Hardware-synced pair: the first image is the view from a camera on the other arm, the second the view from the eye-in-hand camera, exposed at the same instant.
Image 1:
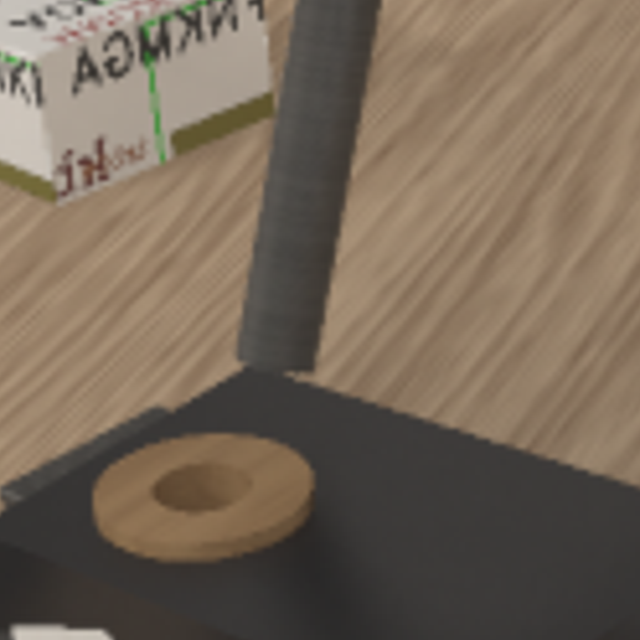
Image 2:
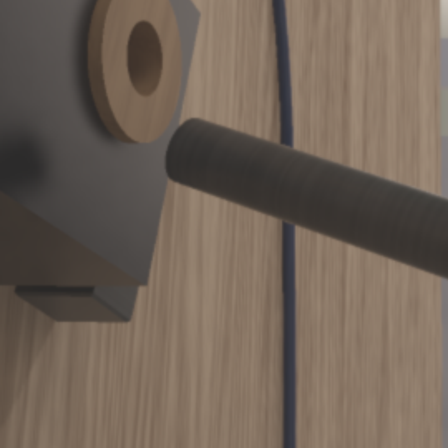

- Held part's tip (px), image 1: (274, 362)
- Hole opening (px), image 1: (202, 487)
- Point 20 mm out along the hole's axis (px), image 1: (182, 332)
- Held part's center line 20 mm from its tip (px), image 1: (304, 197)
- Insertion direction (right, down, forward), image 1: [0.17, 0.91, 0.39]
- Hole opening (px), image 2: (145, 58)
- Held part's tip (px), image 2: (187, 150)
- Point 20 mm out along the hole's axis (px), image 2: (271, 53)
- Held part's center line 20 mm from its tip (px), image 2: (306, 190)
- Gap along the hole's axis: 0.0094 m
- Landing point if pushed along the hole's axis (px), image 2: (126, 151)
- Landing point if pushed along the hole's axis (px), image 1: (282, 433)

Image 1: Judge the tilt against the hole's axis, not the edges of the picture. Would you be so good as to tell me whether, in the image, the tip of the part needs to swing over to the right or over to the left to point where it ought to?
It needs to swing 16° over to the right.

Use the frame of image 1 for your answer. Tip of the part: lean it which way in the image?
Right

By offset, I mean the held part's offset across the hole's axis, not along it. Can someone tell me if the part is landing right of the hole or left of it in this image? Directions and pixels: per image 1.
It's landing right of it.

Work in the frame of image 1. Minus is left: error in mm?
10.0 mm

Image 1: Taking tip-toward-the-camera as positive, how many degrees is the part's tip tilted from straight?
12 degrees

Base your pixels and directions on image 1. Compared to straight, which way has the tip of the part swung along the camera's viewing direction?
Toward the camera

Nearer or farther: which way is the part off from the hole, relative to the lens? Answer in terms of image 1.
Farther
